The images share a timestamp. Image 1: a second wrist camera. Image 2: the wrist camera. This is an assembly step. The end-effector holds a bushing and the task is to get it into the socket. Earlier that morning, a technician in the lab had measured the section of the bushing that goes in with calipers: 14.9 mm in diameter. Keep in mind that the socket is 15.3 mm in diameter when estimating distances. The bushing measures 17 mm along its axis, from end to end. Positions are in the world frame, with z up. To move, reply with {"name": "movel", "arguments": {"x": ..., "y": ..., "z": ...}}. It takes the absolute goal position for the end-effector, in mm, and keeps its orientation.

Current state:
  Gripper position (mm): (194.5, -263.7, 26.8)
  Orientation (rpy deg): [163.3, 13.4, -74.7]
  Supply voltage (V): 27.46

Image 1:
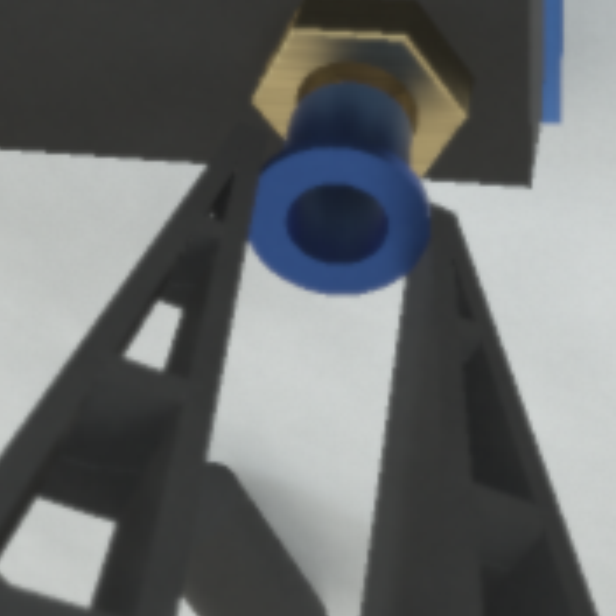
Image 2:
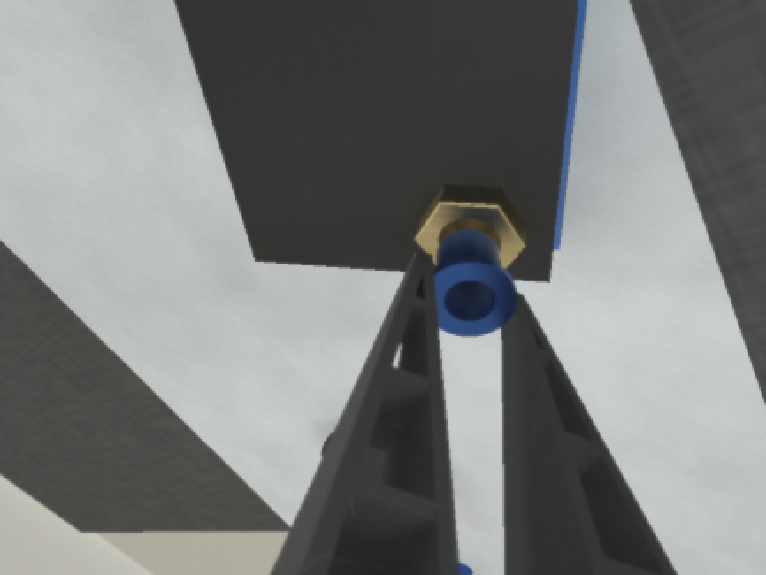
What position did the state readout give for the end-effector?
(194.5, -263.7, 26.8)
